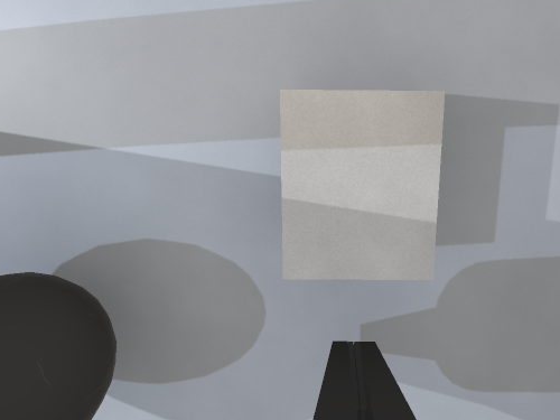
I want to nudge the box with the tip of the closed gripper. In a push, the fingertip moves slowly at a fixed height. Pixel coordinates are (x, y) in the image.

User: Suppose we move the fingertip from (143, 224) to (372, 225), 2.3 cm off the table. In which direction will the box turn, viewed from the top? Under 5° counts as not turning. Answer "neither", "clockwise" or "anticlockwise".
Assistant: anticlockwise
